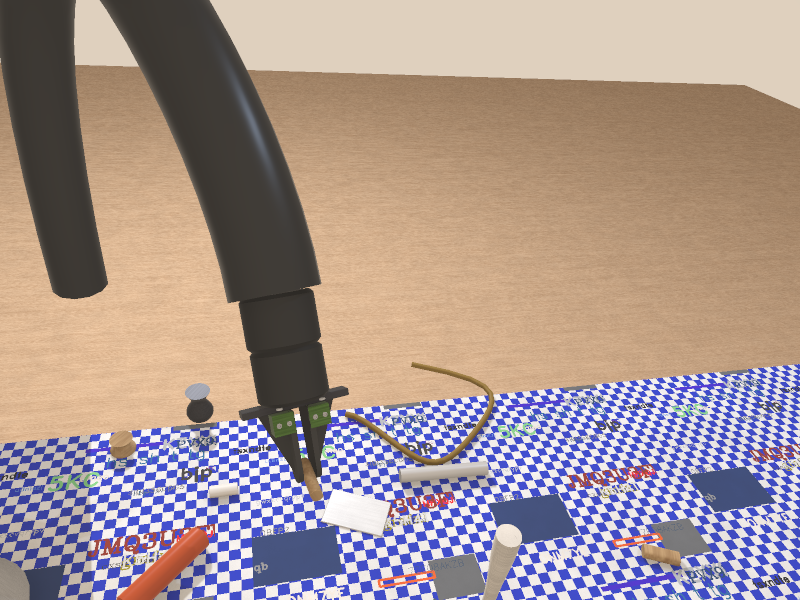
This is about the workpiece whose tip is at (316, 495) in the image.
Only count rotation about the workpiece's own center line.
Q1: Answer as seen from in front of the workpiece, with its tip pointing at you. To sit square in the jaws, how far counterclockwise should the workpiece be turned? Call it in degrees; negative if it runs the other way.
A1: -20

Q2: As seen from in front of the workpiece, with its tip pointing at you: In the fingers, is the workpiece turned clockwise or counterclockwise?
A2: counterclockwise

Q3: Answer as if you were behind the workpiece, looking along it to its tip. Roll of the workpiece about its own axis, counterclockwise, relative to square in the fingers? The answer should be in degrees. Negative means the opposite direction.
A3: -20

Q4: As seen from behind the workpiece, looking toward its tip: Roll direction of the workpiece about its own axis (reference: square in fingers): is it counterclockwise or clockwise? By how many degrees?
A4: 20° clockwise
